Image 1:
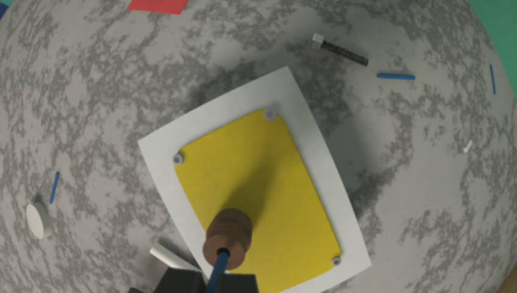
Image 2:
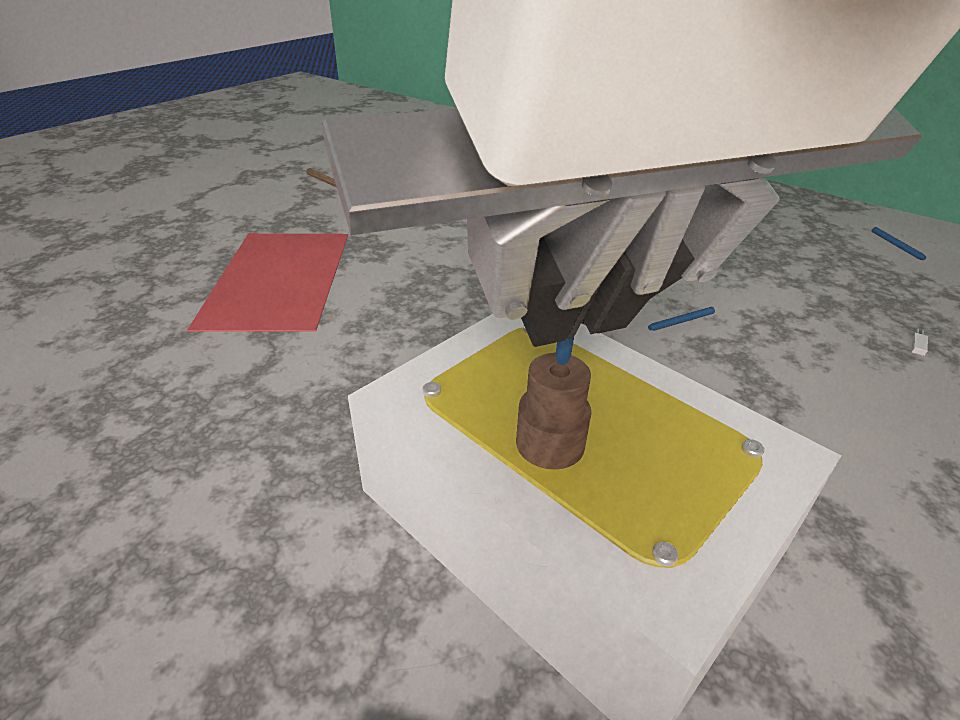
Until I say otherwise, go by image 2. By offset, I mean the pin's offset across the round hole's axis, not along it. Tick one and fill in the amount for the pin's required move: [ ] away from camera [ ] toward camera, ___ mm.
Toward camera, 0.8 mm
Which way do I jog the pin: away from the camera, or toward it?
toward
